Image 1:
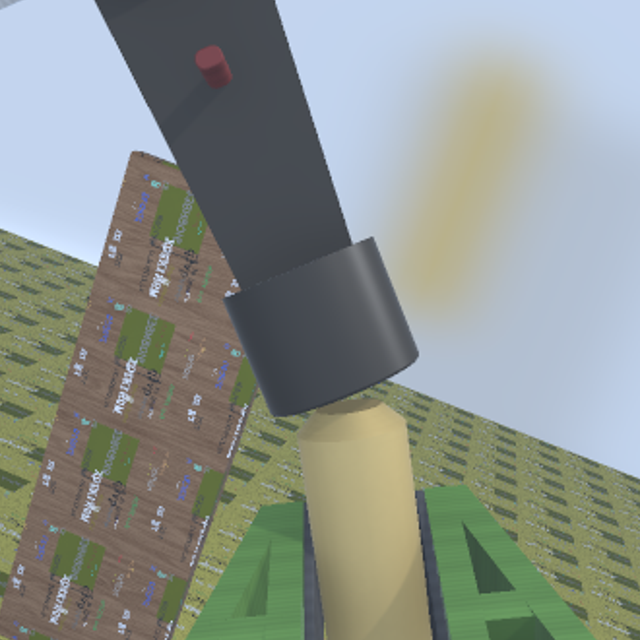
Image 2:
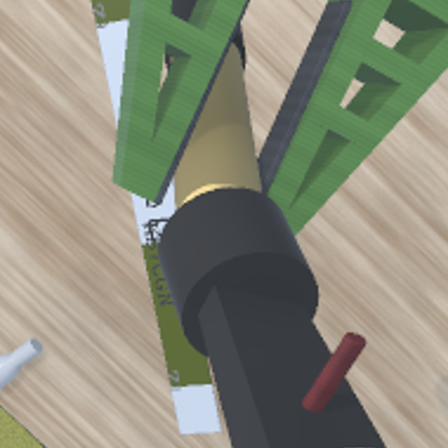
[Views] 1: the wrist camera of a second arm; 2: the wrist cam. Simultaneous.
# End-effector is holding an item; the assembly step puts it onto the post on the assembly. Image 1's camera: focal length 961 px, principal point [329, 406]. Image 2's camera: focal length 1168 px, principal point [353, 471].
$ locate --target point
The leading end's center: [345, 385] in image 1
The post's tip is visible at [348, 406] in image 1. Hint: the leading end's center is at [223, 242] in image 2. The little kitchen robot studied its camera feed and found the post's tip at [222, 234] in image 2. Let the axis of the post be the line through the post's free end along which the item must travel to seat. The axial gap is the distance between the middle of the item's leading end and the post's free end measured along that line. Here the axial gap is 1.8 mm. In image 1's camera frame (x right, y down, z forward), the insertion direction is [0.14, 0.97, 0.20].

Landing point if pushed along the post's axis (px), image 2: [222, 234]
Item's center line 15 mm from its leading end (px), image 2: [262, 335]

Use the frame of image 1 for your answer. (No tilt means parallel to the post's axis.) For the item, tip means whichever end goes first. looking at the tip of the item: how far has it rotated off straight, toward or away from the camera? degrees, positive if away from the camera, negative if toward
-2°

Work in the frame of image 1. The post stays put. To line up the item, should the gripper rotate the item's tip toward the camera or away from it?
Rotate the tip 2° away from the camera.

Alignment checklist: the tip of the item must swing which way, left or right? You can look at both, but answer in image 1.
left

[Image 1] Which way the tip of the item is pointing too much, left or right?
It points too much to the right.
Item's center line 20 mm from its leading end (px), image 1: [256, 168]
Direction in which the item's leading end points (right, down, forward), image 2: [-0.32, -0.72, 0.62]

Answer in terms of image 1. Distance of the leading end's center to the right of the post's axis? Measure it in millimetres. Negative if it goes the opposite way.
0

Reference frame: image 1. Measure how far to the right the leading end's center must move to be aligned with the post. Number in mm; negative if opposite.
0
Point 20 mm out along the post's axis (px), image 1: [317, 174]
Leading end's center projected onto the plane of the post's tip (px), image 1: [348, 406]
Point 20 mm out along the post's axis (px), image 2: [232, 337]
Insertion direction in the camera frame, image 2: [-0.13, -0.64, 0.76]
